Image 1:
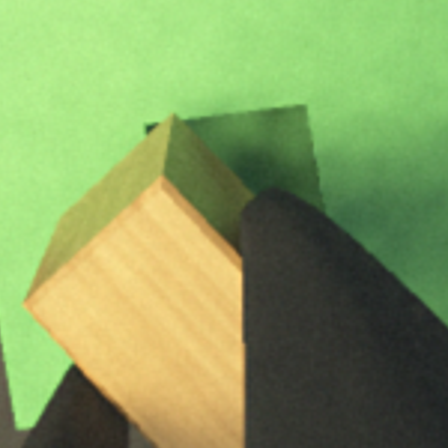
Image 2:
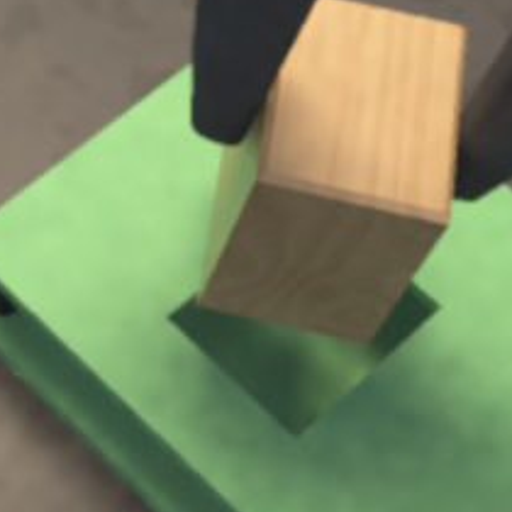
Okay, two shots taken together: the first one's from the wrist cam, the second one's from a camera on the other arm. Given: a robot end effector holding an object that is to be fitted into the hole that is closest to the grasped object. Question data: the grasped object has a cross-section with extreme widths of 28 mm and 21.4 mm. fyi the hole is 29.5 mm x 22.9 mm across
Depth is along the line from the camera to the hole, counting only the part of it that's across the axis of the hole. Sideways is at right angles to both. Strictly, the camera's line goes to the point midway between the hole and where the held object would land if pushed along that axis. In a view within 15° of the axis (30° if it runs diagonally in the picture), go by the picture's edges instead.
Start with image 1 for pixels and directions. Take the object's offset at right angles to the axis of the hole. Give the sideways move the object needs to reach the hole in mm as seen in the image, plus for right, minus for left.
+6.9 mm
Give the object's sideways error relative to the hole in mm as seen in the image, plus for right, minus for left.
-6.9 mm
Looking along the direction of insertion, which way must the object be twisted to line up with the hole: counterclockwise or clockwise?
clockwise
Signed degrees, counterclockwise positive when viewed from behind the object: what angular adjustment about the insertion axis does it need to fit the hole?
-35
